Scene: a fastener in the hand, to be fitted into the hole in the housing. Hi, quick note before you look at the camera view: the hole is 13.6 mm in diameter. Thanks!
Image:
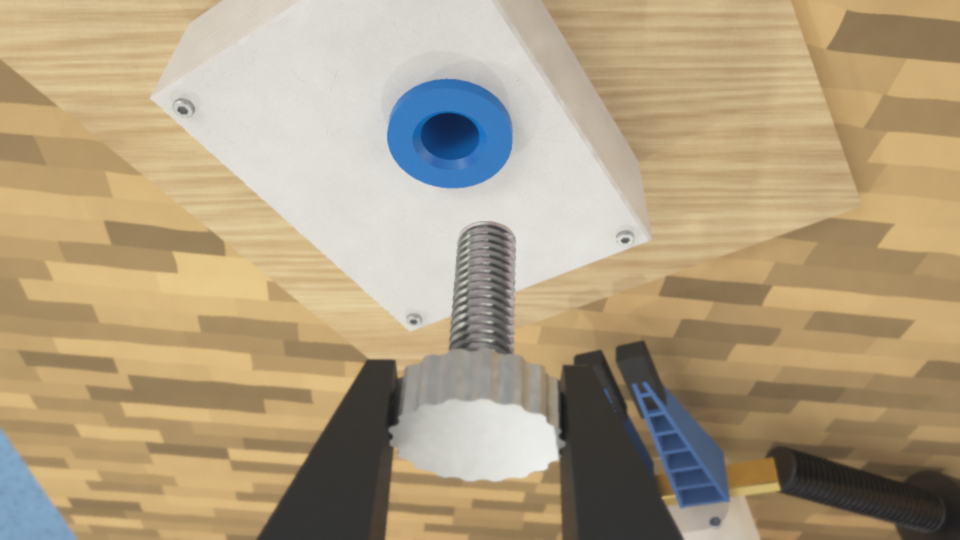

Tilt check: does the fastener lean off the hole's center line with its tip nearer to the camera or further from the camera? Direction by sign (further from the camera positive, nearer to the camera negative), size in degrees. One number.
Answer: -2

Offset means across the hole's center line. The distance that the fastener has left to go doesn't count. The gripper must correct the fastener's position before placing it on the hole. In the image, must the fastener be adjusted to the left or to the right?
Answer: To the left

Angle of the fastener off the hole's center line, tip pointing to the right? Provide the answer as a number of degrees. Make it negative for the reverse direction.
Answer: 1

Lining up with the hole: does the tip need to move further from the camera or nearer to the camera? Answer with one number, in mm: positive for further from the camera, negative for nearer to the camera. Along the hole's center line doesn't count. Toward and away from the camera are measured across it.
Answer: 0.5

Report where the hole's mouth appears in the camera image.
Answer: (449, 141)

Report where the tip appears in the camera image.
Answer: (487, 239)

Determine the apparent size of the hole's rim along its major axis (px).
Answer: 60 px

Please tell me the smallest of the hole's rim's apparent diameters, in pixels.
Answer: 47 px

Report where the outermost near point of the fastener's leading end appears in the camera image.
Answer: (488, 219)

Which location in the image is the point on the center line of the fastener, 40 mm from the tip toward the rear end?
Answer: (477, 418)

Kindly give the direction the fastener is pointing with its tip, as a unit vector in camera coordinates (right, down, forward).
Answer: [0.04, -0.77, 0.64]

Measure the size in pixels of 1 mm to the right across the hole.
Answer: 4.4

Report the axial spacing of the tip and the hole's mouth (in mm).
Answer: 30.9 mm
